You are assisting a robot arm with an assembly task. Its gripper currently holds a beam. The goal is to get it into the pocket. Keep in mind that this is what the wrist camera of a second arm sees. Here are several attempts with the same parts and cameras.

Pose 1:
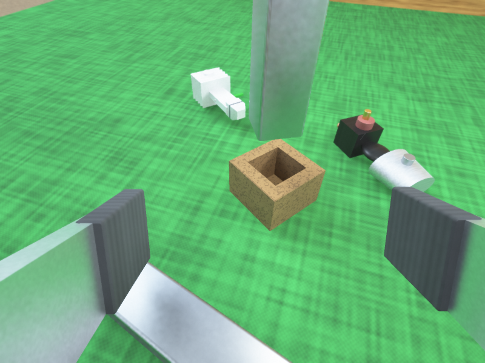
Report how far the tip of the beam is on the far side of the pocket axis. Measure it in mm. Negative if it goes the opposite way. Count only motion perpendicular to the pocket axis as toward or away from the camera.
1.9

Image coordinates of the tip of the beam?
[274, 125]

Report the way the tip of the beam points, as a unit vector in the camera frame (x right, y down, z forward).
[-0.01, 0.71, 0.70]

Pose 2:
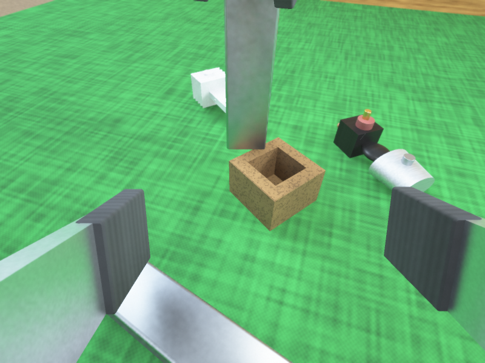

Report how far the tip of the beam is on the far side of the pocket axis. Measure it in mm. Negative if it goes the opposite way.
17.2

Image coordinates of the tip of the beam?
[245, 137]

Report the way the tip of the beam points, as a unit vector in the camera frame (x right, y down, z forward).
[-0.03, 0.70, 0.71]

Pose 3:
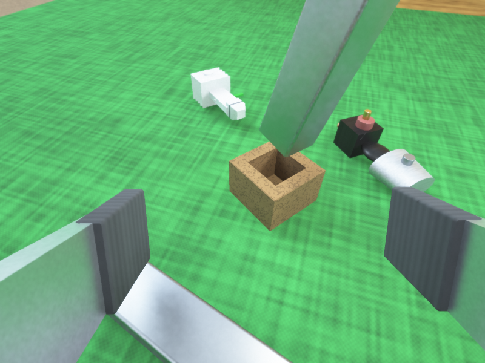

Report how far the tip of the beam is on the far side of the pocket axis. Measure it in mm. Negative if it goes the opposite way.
5.0

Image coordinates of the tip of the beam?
[286, 136]

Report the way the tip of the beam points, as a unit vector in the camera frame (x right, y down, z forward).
[-0.22, 0.59, 0.78]

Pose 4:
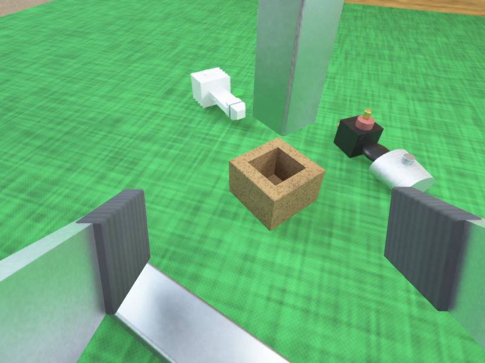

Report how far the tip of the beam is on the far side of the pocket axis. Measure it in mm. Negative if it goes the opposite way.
0.0

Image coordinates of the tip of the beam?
[283, 117]

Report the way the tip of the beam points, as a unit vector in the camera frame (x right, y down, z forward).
[-0.02, 0.71, 0.71]

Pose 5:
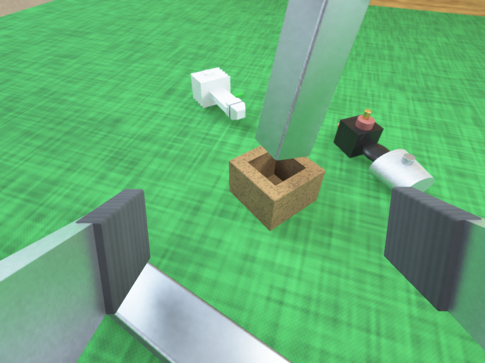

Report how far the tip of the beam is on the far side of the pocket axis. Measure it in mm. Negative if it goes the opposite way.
1.5

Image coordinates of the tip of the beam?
[281, 146]

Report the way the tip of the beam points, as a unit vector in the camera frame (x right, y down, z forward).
[-0.19, 0.78, 0.59]

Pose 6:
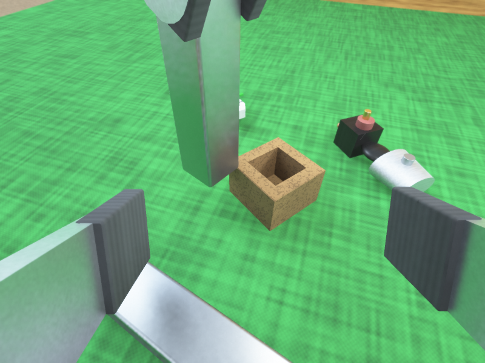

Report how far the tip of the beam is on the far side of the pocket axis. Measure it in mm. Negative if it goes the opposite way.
-3.6

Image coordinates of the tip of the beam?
[210, 167]

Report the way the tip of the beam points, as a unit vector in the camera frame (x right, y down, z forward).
[-0.02, 0.71, 0.71]
